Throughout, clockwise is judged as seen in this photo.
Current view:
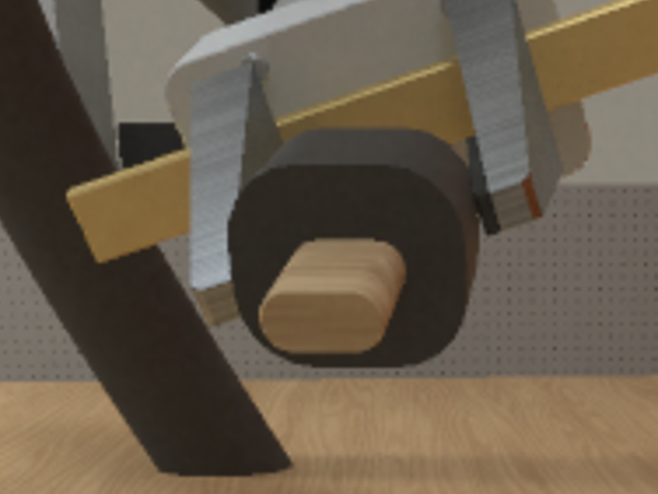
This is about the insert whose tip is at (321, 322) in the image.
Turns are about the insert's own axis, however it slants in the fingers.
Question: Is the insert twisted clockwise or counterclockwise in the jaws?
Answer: clockwise
